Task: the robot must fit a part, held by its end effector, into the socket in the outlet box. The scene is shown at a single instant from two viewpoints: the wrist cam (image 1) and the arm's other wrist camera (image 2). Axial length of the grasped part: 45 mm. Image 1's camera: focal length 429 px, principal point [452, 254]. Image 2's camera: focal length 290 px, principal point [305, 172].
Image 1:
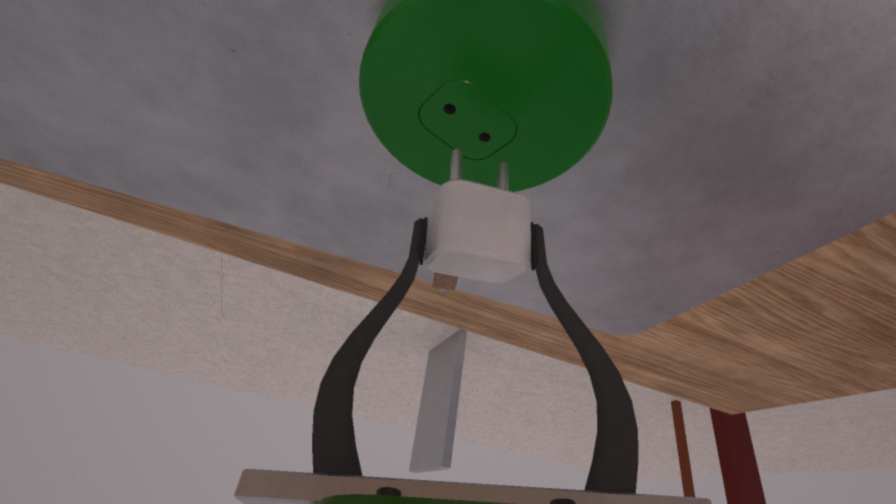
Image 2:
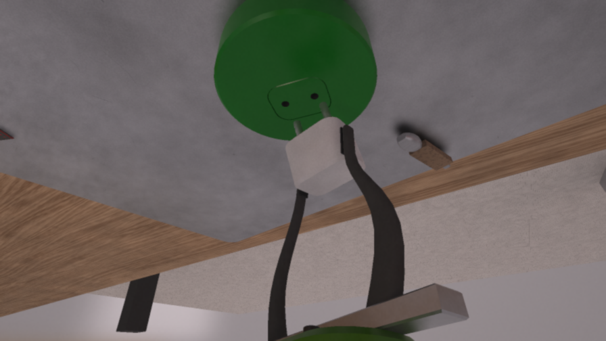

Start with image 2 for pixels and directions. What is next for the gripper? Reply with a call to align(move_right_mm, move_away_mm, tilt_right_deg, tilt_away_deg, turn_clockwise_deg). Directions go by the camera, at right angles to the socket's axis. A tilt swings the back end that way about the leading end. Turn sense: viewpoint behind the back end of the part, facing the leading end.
align(-5.4, 4.7, -12, -3, 19)

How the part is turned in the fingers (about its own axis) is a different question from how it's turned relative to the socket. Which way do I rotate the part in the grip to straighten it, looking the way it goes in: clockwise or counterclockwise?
counterclockwise

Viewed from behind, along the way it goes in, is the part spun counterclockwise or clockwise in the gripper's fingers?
clockwise

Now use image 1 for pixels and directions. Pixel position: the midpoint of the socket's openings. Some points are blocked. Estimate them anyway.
[467, 123]

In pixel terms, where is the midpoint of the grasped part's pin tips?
[480, 157]

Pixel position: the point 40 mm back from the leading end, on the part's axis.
[477, 255]

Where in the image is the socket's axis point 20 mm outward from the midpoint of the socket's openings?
[461, 159]

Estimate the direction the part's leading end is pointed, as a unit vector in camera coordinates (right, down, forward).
[0.06, -0.93, 0.37]

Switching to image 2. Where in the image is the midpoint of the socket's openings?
[299, 100]

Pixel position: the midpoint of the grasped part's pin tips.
[309, 113]

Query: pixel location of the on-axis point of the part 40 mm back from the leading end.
[328, 171]

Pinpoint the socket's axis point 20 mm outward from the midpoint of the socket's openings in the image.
[300, 124]

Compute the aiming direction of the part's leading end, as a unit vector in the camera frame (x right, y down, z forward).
[-0.24, -0.83, 0.50]

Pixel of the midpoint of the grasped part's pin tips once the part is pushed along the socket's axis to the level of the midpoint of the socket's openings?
[308, 94]

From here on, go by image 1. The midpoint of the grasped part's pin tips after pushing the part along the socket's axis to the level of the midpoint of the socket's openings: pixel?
[484, 129]
